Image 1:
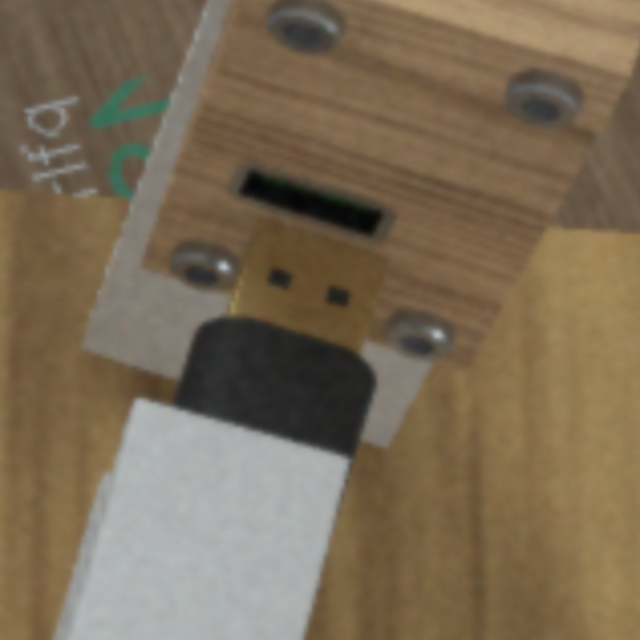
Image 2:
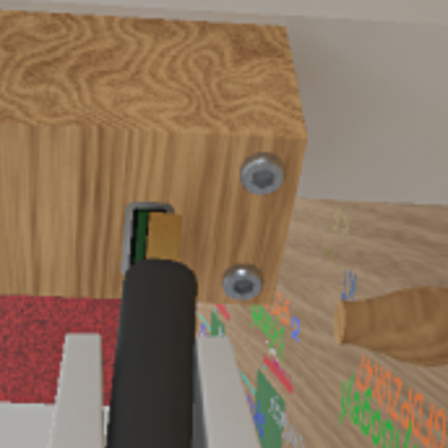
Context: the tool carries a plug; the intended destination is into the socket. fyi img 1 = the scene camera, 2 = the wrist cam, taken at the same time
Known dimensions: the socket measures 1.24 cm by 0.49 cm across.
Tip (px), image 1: (319, 249)
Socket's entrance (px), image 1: (311, 203)
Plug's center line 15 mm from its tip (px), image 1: (276, 385)
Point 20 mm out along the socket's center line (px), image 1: (248, 391)
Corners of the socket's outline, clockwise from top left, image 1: (249, 168), (385, 211), (373, 237), (238, 194)
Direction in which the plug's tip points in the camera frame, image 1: [0.35, -0.84, 0.41]
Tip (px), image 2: (162, 244)
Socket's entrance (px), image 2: (147, 241)
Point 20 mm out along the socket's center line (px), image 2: (148, 337)
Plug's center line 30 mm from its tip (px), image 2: (151, 398)
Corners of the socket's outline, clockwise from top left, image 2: (133, 207), (167, 208), (160, 273), (128, 271)
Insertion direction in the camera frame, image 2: [-0.01, -0.73, 0.69]
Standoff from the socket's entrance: 3.1 mm
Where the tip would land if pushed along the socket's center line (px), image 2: (162, 231)
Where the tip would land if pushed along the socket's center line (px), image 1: (328, 220)
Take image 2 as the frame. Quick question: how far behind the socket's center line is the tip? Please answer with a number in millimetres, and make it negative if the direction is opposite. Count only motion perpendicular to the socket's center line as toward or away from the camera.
-1.8
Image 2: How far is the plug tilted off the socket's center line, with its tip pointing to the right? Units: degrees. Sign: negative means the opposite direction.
+4.0
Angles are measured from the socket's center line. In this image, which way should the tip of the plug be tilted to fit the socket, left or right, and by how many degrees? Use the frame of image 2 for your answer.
Left, 4.0 degrees
